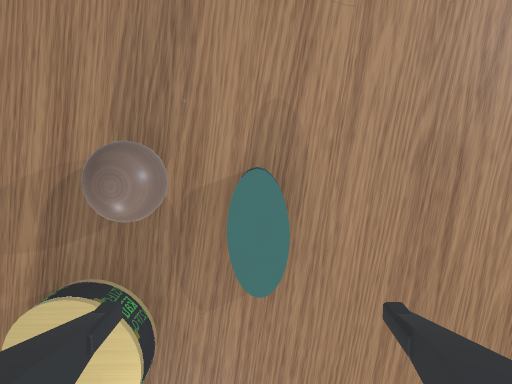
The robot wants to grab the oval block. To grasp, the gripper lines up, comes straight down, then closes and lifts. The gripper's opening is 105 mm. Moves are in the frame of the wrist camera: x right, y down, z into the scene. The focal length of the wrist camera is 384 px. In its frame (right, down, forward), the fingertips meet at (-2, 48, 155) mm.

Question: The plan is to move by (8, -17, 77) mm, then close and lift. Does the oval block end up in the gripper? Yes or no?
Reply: No

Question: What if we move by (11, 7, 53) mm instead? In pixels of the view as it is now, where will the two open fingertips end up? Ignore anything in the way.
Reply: (176, 292) and (370, 292)

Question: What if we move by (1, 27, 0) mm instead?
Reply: (125, 376) and (386, 378)

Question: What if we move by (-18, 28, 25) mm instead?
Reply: (102, 354) and (326, 355)

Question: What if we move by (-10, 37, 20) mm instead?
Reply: (116, 378) and (346, 379)

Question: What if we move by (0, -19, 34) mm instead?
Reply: (146, 251) and (359, 251)

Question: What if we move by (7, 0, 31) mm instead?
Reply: (158, 290) and (375, 291)
